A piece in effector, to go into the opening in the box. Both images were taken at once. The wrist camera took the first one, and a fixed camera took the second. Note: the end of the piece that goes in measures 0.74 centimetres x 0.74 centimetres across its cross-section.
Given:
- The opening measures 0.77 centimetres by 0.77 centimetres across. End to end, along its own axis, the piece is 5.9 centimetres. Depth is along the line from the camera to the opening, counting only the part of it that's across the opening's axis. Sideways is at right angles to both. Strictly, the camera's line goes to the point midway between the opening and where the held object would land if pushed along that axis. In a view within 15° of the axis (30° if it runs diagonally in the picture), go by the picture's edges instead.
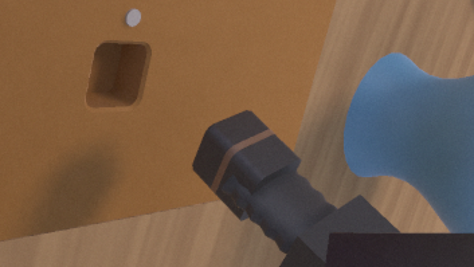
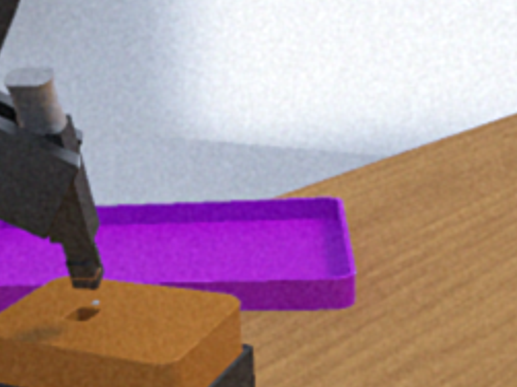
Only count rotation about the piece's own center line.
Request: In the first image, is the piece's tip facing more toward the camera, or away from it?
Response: away

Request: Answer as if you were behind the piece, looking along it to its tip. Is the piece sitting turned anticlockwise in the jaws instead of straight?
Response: no

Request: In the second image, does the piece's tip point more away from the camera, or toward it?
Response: away

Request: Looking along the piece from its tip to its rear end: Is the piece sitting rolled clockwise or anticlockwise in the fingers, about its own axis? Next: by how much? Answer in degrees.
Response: 20° anticlockwise

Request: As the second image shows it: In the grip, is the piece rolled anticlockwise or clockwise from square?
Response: clockwise
